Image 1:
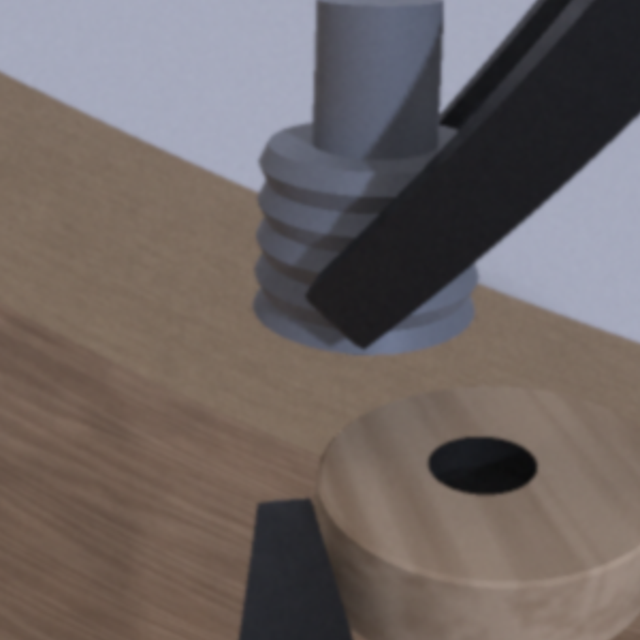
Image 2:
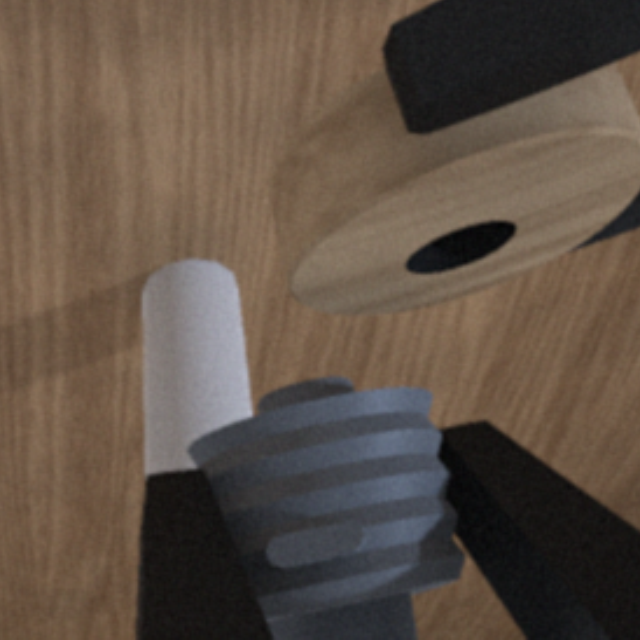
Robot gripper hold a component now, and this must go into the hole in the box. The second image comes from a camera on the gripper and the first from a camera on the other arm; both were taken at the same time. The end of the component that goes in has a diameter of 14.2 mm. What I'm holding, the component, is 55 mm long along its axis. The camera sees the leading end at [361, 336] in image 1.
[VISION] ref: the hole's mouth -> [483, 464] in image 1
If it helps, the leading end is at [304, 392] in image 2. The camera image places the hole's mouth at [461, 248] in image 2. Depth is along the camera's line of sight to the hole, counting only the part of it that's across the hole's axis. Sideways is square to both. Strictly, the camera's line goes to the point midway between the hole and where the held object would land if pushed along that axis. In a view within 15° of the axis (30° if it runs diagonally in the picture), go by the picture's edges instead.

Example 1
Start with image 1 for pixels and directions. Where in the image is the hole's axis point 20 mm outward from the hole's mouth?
[500, 345]
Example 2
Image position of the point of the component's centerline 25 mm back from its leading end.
[371, 192]
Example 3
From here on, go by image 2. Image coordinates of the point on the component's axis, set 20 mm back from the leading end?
[326, 521]
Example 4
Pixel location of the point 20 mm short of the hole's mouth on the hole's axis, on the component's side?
[497, 383]
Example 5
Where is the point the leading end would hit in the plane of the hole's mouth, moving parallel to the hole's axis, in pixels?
[292, 327]
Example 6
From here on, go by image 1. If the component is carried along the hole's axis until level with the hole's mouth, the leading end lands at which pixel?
[356, 392]
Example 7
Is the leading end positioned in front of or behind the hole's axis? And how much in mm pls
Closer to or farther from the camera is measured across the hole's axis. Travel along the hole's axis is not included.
20.0 mm behind
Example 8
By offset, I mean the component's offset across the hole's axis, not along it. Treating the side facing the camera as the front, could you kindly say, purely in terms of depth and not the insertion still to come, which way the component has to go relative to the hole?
Toward the front
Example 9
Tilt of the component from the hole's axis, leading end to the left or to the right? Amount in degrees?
0.5° left
